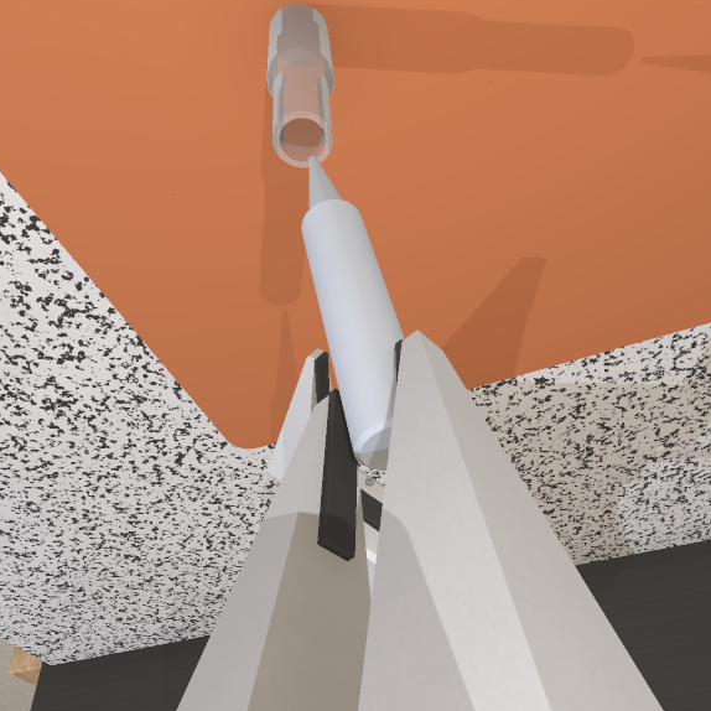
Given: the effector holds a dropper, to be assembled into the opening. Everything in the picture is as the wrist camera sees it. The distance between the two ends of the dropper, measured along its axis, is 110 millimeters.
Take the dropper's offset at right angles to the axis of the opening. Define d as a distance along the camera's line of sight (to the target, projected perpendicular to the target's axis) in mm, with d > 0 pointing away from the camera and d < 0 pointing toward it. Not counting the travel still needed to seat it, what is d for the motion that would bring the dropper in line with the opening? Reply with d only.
-2.5

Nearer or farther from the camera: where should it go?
nearer

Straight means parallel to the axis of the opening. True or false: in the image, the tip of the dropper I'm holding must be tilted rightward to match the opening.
True

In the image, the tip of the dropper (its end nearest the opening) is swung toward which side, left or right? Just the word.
left

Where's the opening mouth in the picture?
(302, 140)

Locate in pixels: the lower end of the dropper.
(312, 159)

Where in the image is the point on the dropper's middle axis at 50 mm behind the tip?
(341, 257)

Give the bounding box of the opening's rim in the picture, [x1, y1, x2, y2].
[279, 118, 326, 161]

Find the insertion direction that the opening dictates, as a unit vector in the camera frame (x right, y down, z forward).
[-0.10, -0.72, 0.69]

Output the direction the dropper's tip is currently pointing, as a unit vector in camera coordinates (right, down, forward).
[-0.21, -0.71, 0.67]

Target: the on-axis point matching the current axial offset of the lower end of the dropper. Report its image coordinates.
(303, 151)

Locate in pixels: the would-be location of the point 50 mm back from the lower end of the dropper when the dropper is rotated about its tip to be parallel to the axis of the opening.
(318, 258)

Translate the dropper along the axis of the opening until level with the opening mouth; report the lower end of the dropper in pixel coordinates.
(311, 147)

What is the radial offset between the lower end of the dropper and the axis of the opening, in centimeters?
0.37 cm

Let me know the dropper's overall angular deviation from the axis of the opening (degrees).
6.8 degrees
